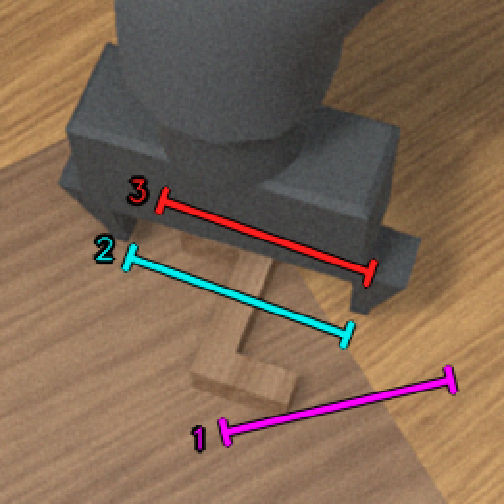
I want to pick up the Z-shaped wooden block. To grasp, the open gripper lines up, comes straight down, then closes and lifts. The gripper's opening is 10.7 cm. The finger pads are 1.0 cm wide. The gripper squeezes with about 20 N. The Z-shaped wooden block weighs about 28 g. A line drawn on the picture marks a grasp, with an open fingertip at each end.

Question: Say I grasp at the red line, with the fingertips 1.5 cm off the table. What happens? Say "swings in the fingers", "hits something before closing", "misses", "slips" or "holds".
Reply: holds
